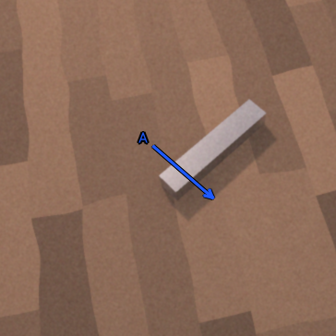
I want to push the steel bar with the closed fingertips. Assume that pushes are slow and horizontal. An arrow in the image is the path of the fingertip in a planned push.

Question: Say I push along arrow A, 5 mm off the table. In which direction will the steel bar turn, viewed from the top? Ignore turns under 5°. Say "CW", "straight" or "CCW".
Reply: CCW
